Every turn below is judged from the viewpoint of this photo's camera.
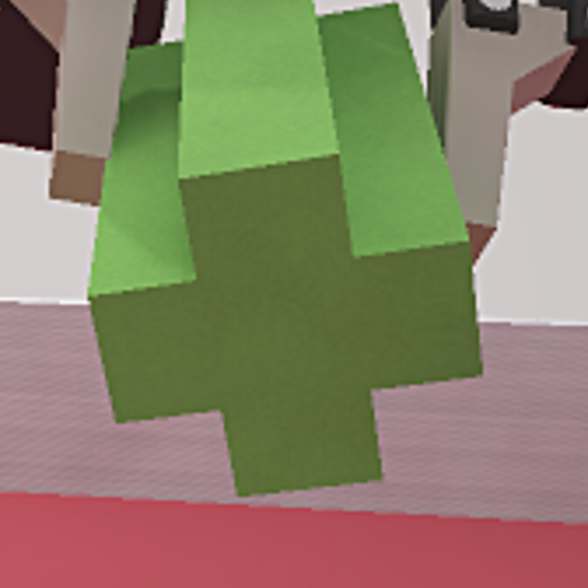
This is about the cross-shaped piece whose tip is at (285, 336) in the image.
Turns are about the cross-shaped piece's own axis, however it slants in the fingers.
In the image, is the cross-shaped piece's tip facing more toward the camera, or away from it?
Toward
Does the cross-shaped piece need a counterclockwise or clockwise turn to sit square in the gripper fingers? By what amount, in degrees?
Clockwise, 21 degrees
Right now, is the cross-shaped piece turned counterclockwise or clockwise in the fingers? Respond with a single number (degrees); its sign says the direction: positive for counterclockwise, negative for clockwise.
21
